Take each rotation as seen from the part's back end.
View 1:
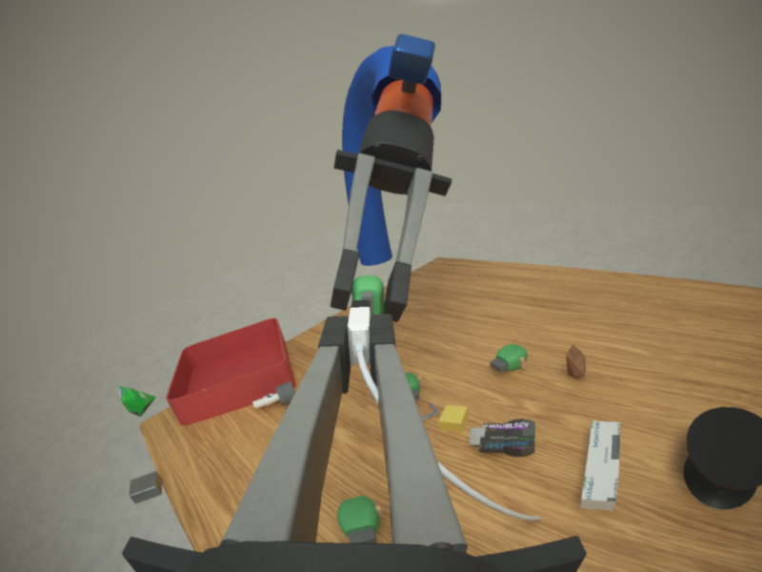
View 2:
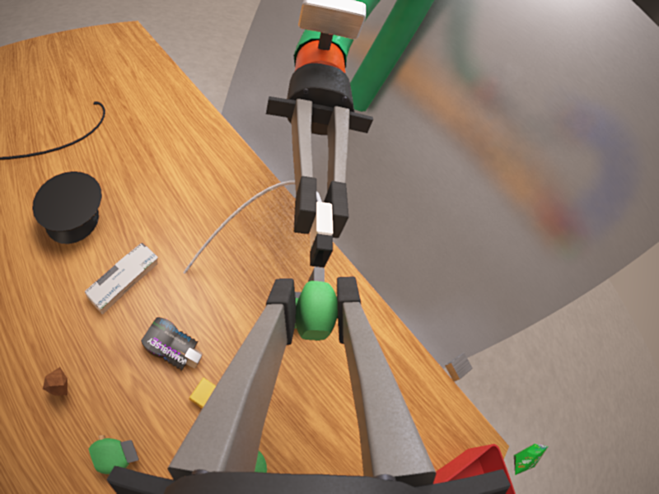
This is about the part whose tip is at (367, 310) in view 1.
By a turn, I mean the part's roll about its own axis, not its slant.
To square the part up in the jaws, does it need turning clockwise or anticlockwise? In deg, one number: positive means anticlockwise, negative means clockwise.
16
